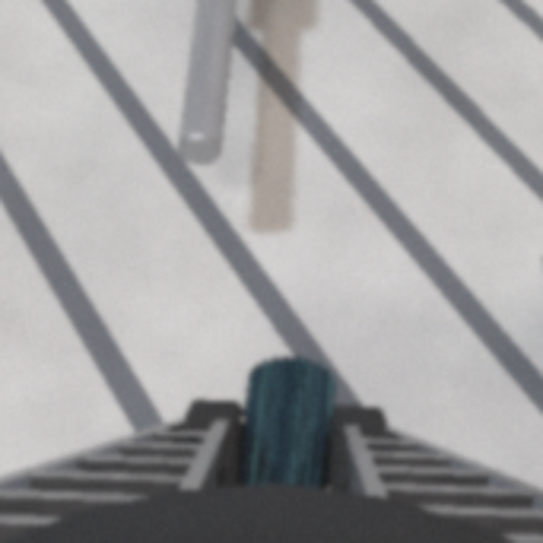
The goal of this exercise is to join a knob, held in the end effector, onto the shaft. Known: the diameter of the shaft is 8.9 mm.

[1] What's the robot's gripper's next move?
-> Swing the knob's tail end 3° to the right, pivoting on its leading end. Shift the knob 20.0 mm to the left and 2.2 mm further from the camera. Then slide it straight on.
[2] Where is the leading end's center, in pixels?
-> (292, 380)
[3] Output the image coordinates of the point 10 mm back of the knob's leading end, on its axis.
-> (287, 432)
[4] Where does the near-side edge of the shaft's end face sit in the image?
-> (199, 140)
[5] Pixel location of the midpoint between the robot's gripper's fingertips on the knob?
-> (285, 441)
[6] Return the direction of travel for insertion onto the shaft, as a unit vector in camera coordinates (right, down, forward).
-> [0.02, -0.79, 0.62]
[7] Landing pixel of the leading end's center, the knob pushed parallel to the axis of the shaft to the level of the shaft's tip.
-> (301, 153)
